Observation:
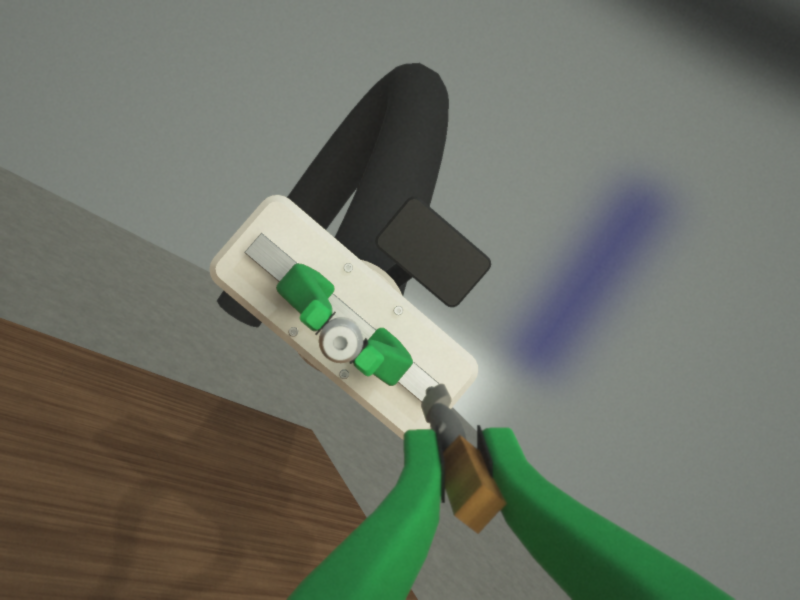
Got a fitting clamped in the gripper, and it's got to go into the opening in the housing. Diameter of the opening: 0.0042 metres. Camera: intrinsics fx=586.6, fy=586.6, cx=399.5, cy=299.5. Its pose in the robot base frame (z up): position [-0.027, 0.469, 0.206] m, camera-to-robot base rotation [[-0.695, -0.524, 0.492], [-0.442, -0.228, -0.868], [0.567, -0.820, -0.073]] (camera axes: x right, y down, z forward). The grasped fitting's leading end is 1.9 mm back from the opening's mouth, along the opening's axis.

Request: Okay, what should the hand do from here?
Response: Swing the fitting's rear end 9° toward the top of the picture, pivoting on its tip. Move the fitting 27.2 mm left and 14.5 mm toward the top of the picture. Then guide it straight in.
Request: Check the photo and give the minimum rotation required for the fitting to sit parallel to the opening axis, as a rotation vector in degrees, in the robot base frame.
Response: [6, 5, -6]
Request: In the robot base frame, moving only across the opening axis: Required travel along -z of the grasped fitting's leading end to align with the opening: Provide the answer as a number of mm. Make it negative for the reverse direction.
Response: 3.3
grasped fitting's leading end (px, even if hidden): (431, 391)
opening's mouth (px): (340, 343)
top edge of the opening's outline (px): (340, 336)
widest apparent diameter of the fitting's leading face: 10 px
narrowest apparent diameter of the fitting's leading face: 10 px
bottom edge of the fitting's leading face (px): (430, 396)
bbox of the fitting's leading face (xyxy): [425, 386, 436, 396]
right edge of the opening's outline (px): (347, 343)
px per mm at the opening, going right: 3.3
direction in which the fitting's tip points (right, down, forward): [-0.09, -0.18, 0.98]
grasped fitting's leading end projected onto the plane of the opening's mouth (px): (430, 390)
